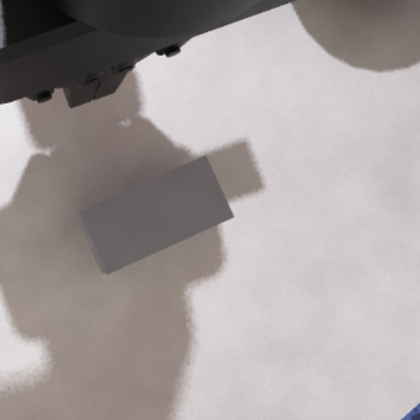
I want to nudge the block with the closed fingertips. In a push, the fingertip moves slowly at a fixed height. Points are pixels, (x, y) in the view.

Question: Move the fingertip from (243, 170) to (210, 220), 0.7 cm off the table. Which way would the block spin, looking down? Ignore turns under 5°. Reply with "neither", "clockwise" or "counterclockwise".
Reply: clockwise

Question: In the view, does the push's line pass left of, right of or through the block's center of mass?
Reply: Right of it

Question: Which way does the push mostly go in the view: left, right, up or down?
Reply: down
